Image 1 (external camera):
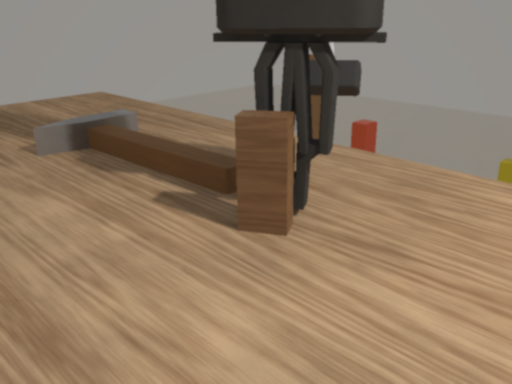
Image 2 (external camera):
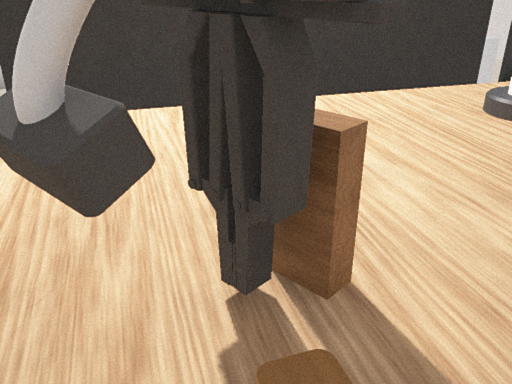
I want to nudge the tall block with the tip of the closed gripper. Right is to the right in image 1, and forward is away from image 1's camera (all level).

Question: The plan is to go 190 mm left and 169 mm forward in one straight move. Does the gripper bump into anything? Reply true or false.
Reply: true
